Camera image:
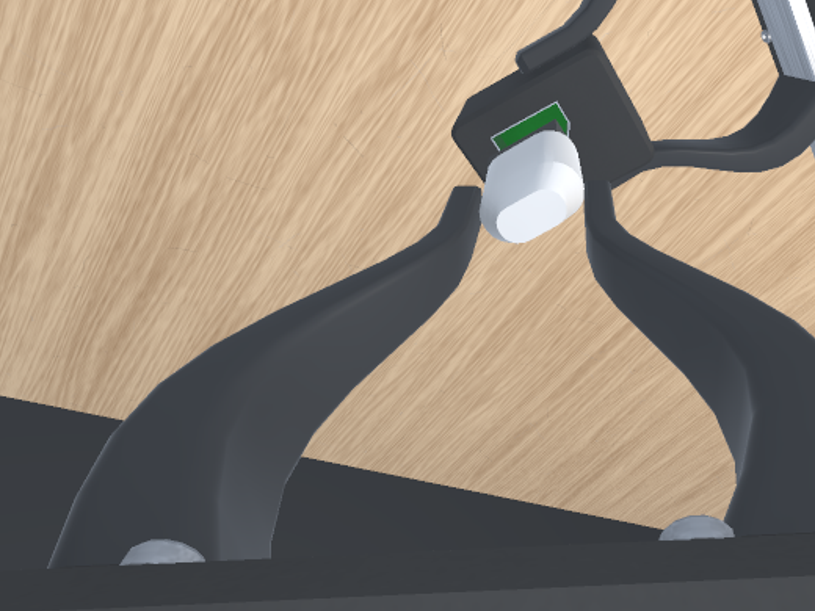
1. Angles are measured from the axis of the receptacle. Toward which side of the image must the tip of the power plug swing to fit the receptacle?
Right
